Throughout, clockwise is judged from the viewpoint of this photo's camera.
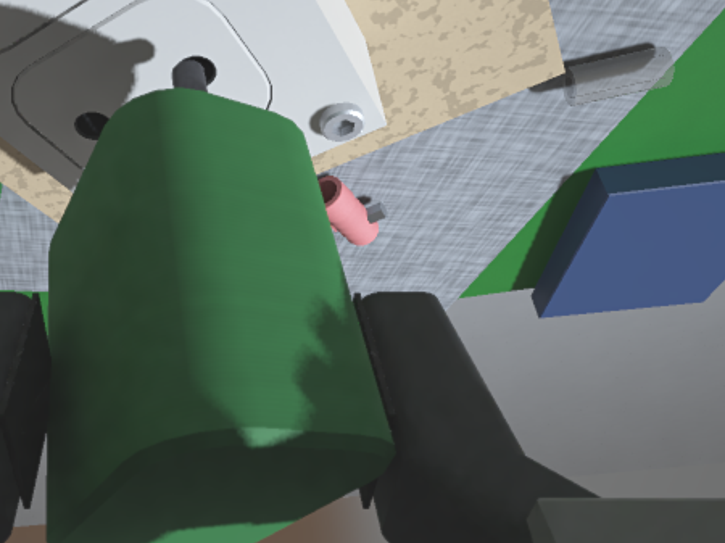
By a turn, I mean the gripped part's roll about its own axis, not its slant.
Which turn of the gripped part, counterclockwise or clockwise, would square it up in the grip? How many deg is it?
counterclockwise, 25°
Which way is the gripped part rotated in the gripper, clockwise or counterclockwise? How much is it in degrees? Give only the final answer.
clockwise, 25°
